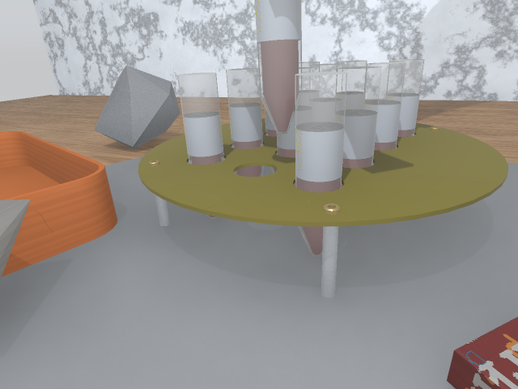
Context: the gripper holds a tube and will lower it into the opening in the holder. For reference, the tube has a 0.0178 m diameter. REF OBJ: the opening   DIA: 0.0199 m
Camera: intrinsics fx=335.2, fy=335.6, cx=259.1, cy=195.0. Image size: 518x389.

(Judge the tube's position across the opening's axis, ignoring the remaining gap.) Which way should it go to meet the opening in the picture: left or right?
Left
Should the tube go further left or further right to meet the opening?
left
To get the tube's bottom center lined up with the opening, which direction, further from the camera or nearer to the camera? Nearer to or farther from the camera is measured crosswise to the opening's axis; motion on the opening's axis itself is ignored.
nearer
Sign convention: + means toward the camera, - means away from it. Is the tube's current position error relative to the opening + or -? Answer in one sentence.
The error is -.
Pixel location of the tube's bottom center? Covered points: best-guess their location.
(282, 133)
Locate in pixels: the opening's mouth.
(255, 169)
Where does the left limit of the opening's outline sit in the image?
(233, 170)
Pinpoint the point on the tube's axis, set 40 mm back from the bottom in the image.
(278, 32)
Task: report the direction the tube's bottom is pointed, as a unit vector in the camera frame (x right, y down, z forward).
[0.06, 0.93, 0.36]
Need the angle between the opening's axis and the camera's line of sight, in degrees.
71.3°
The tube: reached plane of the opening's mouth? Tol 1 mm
no
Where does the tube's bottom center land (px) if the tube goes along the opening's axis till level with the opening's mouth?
(283, 166)
